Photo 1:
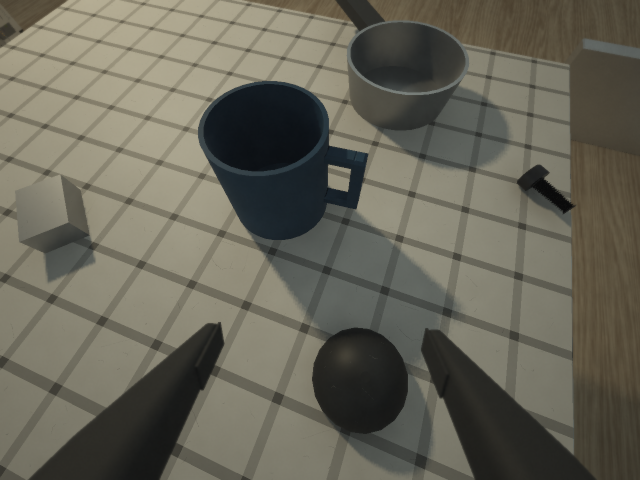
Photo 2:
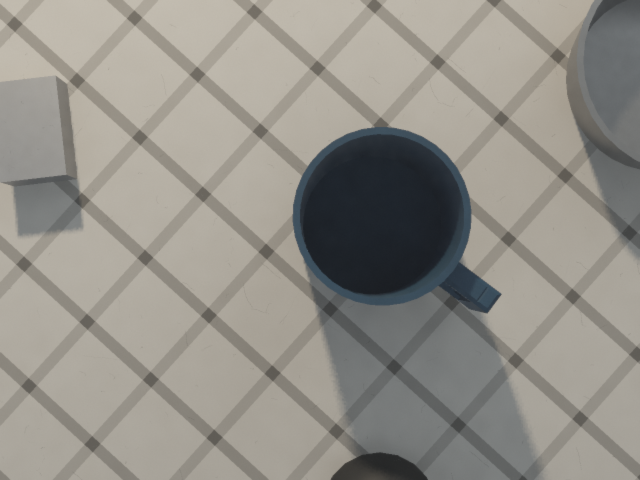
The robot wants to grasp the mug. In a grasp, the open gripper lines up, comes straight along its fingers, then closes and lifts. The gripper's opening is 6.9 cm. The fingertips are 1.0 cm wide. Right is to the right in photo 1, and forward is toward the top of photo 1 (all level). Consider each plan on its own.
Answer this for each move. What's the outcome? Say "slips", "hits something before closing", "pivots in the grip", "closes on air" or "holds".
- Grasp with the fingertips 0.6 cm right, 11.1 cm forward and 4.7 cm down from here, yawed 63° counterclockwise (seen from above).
holds
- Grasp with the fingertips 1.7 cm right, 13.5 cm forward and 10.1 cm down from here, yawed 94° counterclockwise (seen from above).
holds
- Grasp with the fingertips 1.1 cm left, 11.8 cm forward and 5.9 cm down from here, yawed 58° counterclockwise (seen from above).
holds
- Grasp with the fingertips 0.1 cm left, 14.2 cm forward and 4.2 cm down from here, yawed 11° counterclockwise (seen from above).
holds
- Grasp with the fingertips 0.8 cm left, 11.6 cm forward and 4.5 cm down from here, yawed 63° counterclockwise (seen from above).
holds
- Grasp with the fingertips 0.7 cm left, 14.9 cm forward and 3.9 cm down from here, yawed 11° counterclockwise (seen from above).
holds
